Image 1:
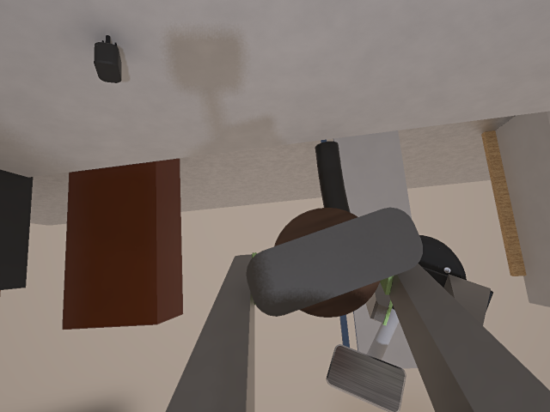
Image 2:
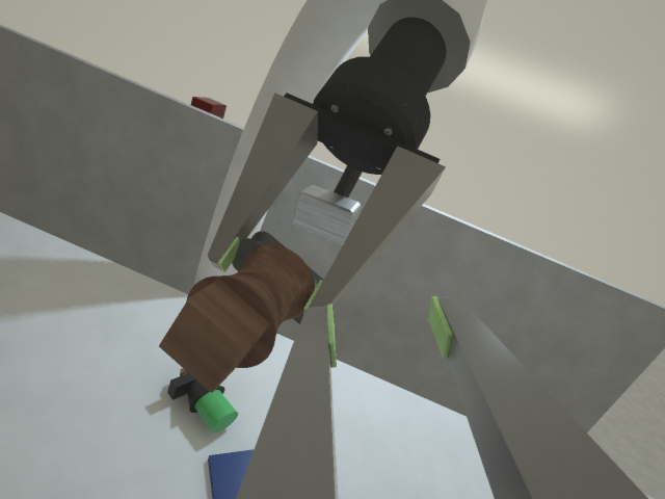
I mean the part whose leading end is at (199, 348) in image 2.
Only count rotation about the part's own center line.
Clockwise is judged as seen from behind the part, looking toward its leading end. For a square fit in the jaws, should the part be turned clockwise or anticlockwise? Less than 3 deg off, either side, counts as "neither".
clockwise
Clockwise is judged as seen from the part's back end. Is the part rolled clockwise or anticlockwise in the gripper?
anticlockwise
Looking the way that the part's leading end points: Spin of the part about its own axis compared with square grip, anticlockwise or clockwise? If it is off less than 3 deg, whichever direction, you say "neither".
anticlockwise
